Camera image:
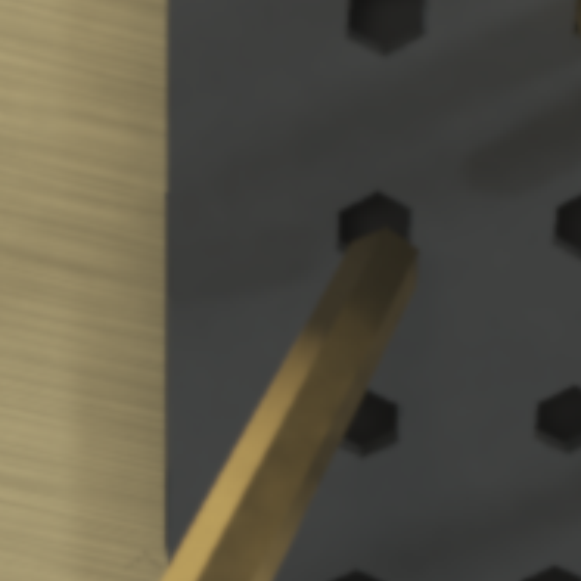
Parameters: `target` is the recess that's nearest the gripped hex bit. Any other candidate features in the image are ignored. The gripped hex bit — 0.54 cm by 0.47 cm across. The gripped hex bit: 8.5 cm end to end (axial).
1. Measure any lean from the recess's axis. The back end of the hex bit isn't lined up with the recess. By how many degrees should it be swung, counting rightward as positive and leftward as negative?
+16°
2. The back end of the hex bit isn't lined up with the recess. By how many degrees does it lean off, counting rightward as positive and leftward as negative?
-16°
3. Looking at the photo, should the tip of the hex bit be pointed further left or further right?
It should be pointed further left.
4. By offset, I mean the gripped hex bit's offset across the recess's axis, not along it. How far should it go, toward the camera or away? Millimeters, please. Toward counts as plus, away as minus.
-0.8 mm
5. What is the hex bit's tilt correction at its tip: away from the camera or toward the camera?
The tip needs 10° toward the camera.
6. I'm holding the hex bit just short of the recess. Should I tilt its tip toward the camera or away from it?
Toward the camera.
